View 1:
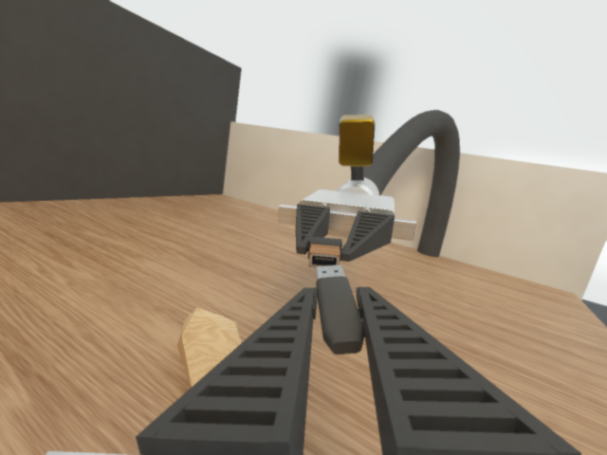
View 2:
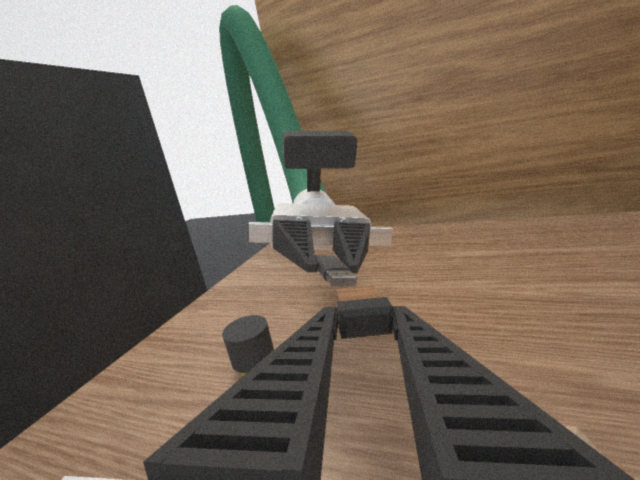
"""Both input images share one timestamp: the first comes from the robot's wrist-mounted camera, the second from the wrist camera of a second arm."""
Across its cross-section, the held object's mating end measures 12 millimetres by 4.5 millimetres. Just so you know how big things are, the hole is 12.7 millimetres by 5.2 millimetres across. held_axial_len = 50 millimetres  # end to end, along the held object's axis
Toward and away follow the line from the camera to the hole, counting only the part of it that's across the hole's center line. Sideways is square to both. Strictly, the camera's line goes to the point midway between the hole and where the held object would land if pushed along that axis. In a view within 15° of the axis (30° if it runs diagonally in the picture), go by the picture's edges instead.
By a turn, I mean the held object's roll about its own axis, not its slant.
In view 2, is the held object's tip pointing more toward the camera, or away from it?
Toward
